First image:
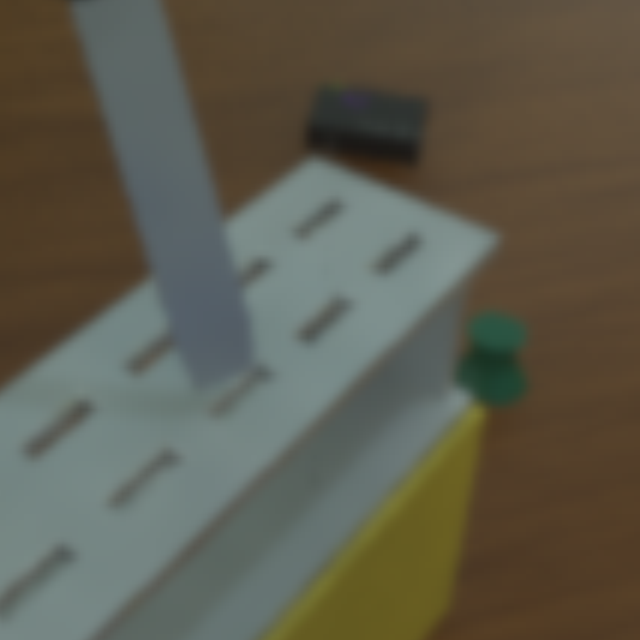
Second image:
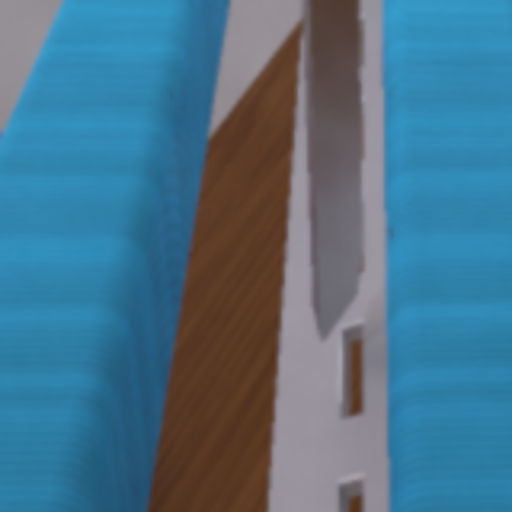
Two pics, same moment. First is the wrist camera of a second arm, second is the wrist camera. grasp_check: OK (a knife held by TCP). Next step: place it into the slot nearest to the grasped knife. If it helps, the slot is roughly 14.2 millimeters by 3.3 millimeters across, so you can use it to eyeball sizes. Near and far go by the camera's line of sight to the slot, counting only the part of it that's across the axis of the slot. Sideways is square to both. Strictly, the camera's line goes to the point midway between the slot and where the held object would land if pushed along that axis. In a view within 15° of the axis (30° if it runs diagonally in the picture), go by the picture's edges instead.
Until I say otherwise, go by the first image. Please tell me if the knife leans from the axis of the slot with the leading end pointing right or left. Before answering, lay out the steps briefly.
Leading end at (226, 379)
50 mm back along its center line: (134, 66)
If it were straight, that would be at (245, 85)
The difference has a component of 115.8 px left
At about 7.45 px/mm, that's 115.8 / 7.45 = 15.5 mm
Its rear end leans asin(15.5 / 50) = 18° that way, so its leading end points right
Answer: Right

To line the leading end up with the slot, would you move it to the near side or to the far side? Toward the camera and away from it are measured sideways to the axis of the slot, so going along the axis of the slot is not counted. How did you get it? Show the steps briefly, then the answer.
The first image: leading end at (226, 379), slot at (242, 391)
The second image: leading end at (339, 316), slot at (351, 367)
Let g be the gap along the axis, d the offset away from the first image's camera, and s the offset to the right in the first image
s ≈ -2.5 mm
In the first image it looks 1.6 mm out along the axis: 0.75 g + 0.66 d = 1.6
In the second image it looks 6.4 mm out along the axis: 0.68 g - 0.73 d - 0.09 s = 6.4
Solving: g = 5.3 mm, d = -3.6 mm
Answer: Far side

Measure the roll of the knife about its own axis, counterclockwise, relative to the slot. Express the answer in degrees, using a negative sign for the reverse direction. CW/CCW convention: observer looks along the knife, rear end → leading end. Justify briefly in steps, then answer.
Across its leading end, its midline runs from (197, 392) to (255, 366)
Matched to the slot, that would run from (206, 396) to (245, 362)
So it's rolled about 30° clockwise
Answer: -30

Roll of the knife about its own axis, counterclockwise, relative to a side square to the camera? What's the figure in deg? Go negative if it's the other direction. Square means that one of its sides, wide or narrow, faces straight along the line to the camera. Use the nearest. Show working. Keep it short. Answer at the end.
Across its leading end, its midline runs from (197, 392) to (255, 366)
Square to the camera, that would run from (195, 388) to (257, 369)
So it's rolled about 14° counterclockwise
Answer: 14

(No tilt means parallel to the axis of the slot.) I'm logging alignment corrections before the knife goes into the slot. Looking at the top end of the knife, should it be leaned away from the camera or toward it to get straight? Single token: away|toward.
toward

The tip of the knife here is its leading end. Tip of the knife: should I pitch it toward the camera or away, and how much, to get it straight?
Away, 11°
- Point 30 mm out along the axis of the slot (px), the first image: (253, 229)
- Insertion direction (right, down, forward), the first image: [-0.04, 0.87, 0.50]
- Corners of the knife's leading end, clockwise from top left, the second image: (354, 291), (358, 293), (323, 343), (320, 341)
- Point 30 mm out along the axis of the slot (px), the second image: (269, 224)
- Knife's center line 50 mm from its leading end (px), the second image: (332, 38)
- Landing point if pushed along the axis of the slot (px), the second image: (352, 340)
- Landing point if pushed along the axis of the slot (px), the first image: (224, 406)

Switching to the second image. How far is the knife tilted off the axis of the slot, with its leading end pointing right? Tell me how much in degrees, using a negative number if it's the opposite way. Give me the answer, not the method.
-19

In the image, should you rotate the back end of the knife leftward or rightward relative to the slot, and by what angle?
Leftward, 19°
